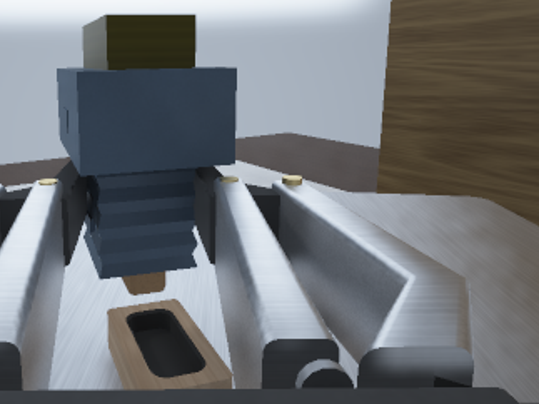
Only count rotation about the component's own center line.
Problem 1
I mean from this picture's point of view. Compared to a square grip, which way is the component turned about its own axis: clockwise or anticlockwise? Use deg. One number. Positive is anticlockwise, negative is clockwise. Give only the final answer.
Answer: 14

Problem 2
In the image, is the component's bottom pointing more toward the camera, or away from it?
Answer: Away

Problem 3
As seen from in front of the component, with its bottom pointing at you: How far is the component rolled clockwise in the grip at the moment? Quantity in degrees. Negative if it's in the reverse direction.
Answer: 14

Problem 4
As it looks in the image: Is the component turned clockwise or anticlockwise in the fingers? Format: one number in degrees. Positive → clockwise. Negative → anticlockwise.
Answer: -14
